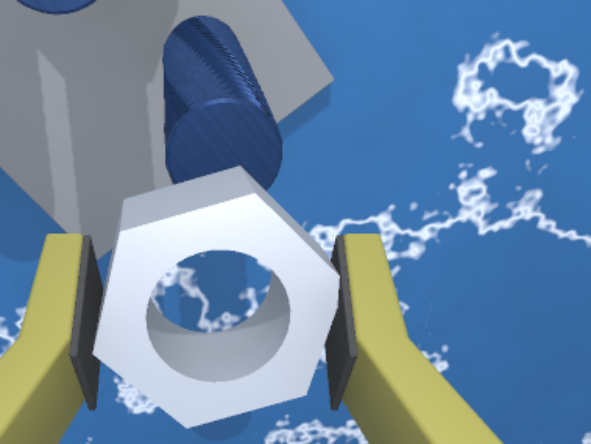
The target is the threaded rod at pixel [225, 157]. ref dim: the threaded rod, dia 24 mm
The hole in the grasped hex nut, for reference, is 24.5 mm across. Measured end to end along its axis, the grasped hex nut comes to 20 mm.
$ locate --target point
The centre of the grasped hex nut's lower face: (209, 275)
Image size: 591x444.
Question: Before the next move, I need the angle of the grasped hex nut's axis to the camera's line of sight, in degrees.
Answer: 21
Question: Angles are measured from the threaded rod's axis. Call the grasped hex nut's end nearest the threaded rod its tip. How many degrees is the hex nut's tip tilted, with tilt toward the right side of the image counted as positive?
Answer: -2°
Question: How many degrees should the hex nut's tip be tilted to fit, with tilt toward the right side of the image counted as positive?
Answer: 2°
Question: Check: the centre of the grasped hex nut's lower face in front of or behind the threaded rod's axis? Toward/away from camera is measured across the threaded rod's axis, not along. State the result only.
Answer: Behind
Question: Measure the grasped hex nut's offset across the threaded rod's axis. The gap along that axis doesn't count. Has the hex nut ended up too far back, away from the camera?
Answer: Yes
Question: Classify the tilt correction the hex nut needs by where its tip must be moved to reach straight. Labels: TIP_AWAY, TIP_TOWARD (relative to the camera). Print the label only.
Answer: TIP_TOWARD
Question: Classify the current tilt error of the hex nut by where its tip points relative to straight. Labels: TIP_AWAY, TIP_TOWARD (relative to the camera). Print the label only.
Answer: TIP_AWAY
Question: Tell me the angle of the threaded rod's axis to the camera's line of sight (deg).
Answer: 21
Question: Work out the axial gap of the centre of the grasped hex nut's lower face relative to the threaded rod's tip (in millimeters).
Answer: 13.8
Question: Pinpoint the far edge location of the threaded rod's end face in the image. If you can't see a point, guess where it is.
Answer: (232, 207)
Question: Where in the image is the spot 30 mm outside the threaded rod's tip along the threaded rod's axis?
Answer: (239, 222)
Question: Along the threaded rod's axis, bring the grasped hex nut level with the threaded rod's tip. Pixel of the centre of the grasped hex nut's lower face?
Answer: (205, 243)
